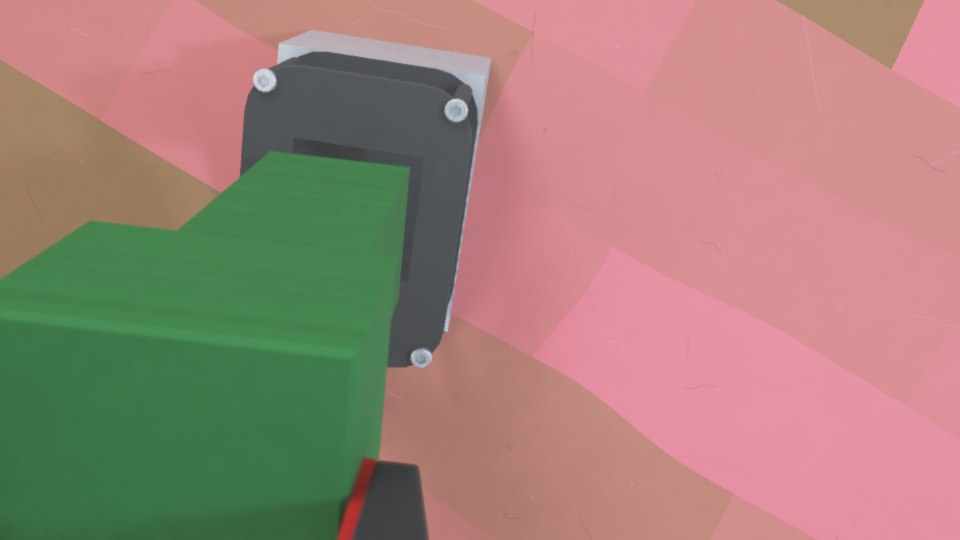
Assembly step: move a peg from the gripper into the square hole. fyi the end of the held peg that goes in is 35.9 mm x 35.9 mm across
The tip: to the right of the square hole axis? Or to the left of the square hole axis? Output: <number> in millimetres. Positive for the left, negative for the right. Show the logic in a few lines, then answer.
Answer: Tip at (336, 226), square hole at (352, 210)
Gap along the axis ≈ 24.4 mm
Pushed straight in, it lands at (352, 202)
Its miss has a component of 0.5 px to the right
Scale that way ≈ 3.47 px/mm
Offset = 0.5 / 3.47 = 0.1 mm
Final answer: -0.1
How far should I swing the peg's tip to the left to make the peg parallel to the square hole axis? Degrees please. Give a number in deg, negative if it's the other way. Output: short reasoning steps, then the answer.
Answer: Tip at (336, 226)
50 mm back along its center line: (293, 291)
If it were straight, that would be at (291, 291)
The difference has a component of 2.4 px to the right
At about 4.65 px/mm, that's 2.4 / 4.65 = 0.5 mm
Its rear end leans asin(0.5 / 50) = 1° that way, so its tip points to the left
Final answer: -1
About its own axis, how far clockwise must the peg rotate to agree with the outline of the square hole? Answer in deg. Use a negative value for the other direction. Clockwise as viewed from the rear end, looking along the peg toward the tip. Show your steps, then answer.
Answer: Across its tip, its midline runs from (267, 218) to (404, 234)
Matched to the square hole, that would run from (268, 215) to (403, 236)
So it's rolled about 2° anticlockwise
Final answer: 2
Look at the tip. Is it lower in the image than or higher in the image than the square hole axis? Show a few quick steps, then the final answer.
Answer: Tip at (336, 226), square hole at (352, 210)
Gap along the axis ≈ 24.4 mm
Pushed straight in, it lands at (352, 202)
Its miss has a component of 8.4 px toward the top of the picture
Scale that way ≈ 3.38 px/mm
Offset = 8.4 / 3.38 = 2.5 mm
Final answer: higher
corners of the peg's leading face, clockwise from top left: (270, 151), (409, 167), (398, 297), (265, 282)
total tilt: 1°
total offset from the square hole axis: 2.5 mm
